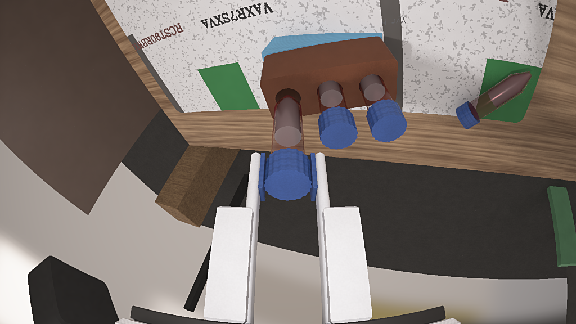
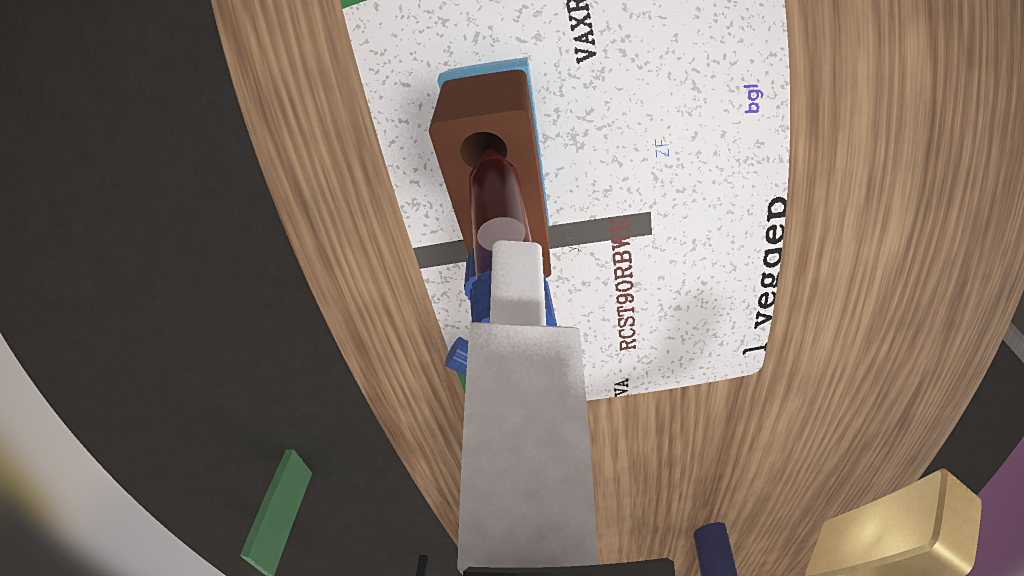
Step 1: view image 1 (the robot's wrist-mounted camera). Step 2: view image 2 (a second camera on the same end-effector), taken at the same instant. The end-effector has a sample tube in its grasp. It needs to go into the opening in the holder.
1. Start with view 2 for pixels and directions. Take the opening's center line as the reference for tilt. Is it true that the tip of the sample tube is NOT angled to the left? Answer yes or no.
no
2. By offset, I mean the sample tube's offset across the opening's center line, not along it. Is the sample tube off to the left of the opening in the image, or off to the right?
It's off to the right.
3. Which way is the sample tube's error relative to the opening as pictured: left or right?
Right
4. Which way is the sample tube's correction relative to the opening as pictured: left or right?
Left
